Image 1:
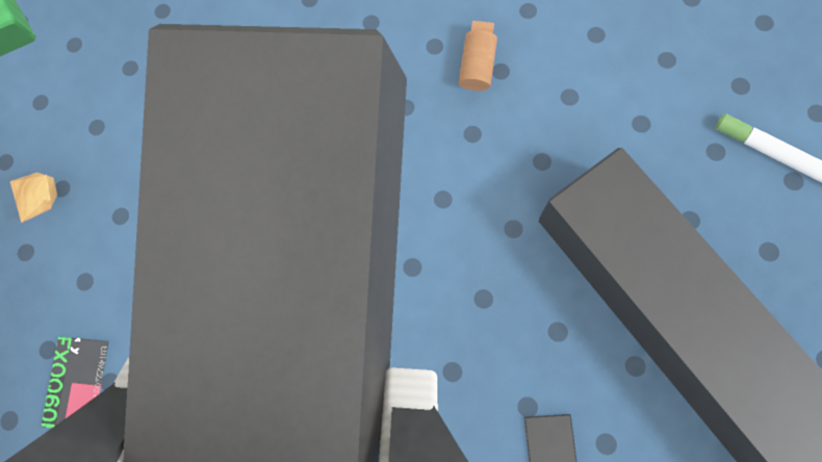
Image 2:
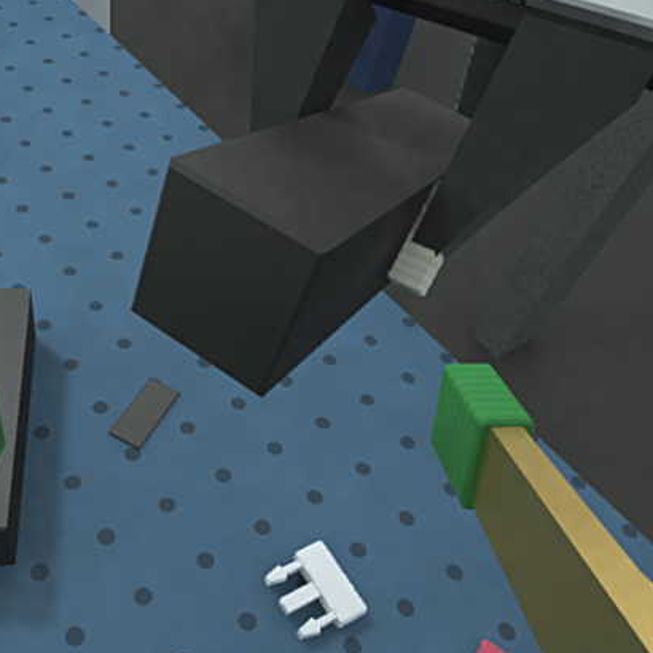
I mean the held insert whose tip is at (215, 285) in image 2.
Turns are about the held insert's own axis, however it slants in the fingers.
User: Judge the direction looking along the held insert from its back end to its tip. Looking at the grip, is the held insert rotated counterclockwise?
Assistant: yes

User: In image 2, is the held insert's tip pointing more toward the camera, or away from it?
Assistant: toward
